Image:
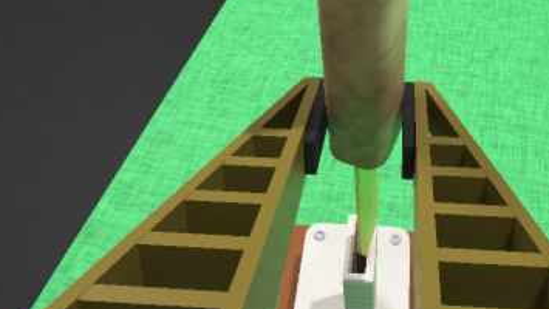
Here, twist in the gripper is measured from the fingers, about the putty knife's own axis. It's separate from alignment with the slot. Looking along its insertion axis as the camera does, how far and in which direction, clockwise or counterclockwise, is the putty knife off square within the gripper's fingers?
It's 18° clockwise off square in the fingers.
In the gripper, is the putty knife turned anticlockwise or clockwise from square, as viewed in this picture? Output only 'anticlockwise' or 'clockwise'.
clockwise
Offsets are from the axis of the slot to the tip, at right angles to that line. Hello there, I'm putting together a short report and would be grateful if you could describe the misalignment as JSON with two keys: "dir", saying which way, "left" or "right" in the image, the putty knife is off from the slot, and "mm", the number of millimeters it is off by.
{"dir": "right", "mm": 2.3}
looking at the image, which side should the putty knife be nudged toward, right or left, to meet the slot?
left
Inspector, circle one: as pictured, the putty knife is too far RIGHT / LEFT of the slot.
Right
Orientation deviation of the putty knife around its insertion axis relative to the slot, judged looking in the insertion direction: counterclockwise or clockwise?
clockwise
